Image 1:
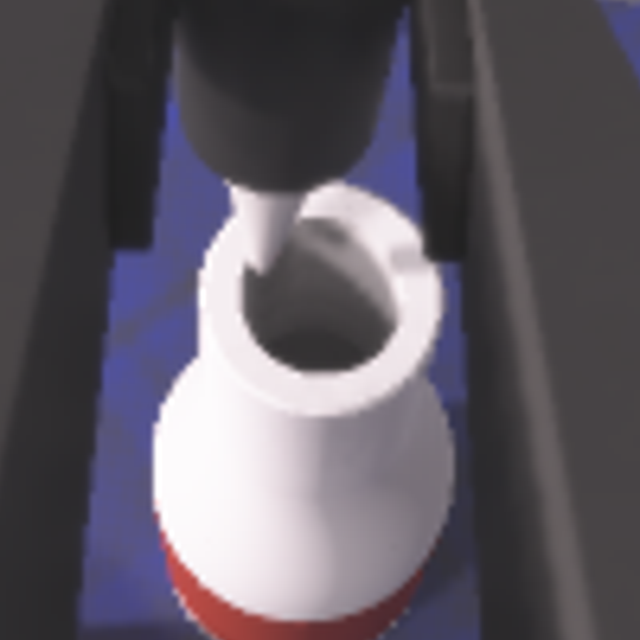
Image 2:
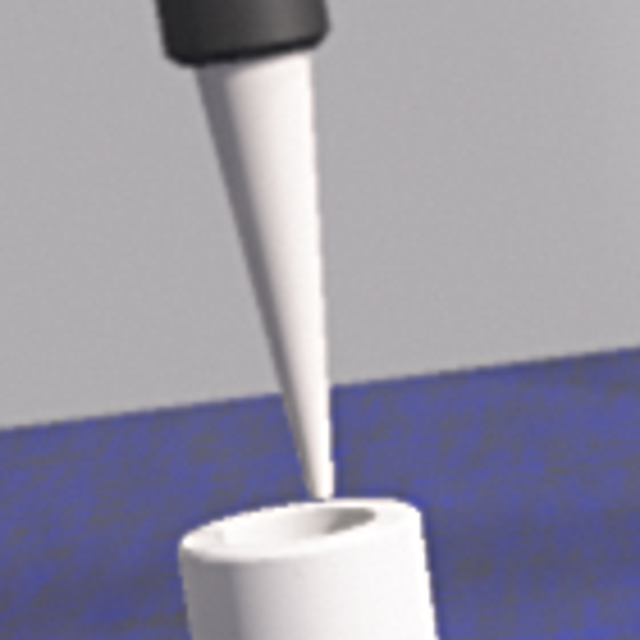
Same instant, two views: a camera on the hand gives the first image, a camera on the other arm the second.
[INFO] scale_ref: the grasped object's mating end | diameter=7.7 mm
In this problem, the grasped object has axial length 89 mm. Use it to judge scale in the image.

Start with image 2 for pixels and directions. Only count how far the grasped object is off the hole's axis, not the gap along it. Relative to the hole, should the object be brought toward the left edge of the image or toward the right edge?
It should be brought toward the left edge.

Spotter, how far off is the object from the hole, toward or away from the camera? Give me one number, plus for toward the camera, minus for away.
+4.0 mm
